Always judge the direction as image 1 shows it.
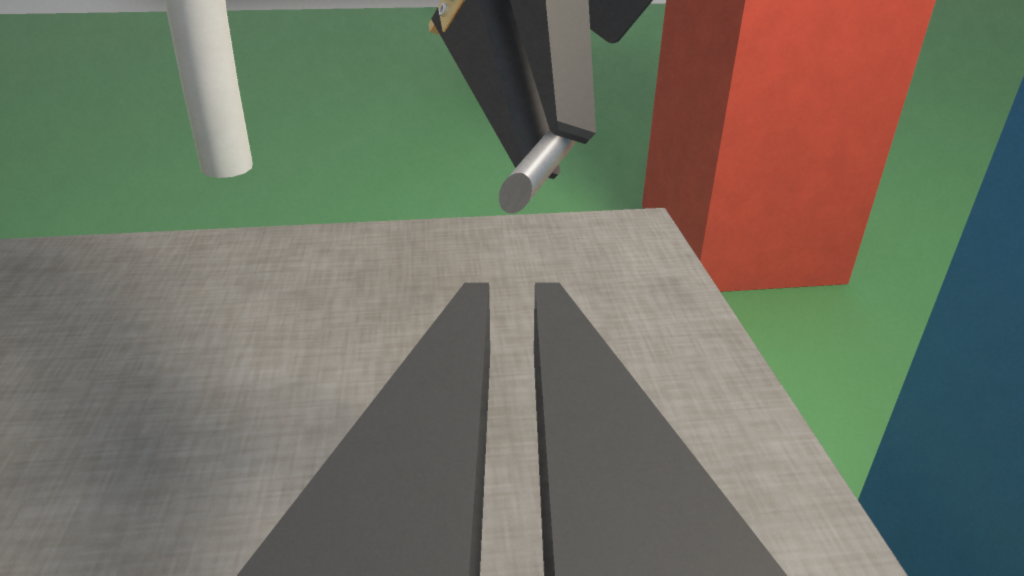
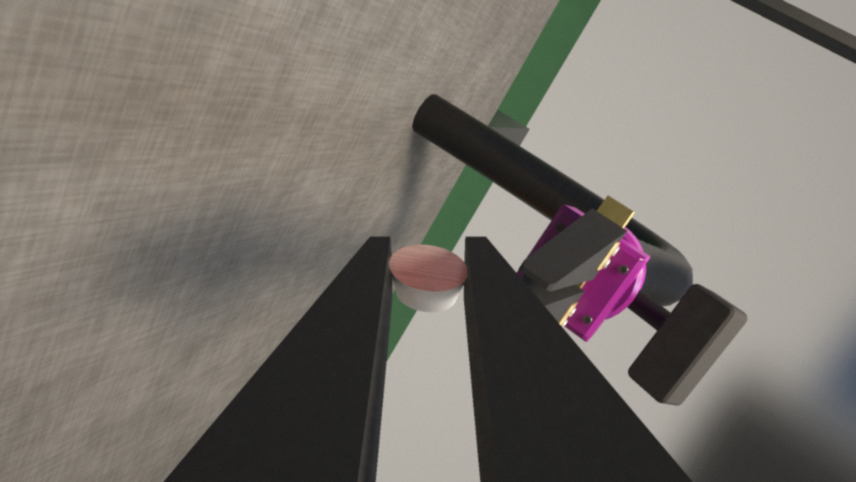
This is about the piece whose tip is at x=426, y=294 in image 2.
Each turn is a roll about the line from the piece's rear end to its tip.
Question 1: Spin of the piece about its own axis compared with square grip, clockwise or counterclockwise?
Counterclockwise
